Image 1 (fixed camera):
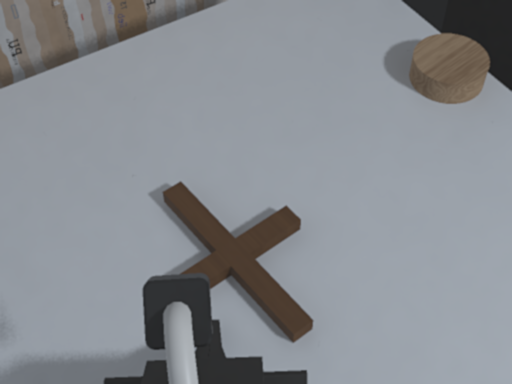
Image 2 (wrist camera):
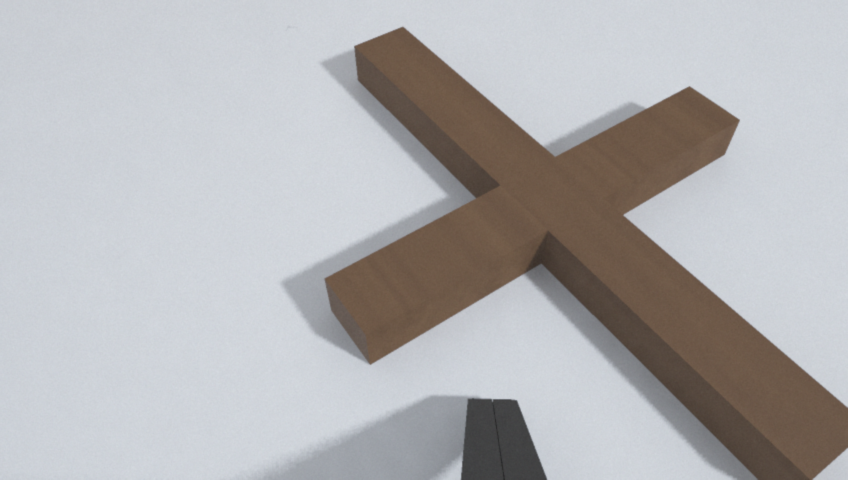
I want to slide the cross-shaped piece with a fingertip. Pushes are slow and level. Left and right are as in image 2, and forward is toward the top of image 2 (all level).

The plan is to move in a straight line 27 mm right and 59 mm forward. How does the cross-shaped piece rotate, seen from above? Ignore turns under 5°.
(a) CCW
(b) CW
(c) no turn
a

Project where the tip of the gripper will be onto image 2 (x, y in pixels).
(580, 201)

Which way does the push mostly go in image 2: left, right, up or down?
up

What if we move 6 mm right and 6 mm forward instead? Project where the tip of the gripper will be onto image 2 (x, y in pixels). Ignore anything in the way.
(517, 381)

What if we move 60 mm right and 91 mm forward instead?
(676, 120)

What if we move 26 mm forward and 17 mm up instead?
(491, 264)

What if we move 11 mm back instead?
(495, 460)
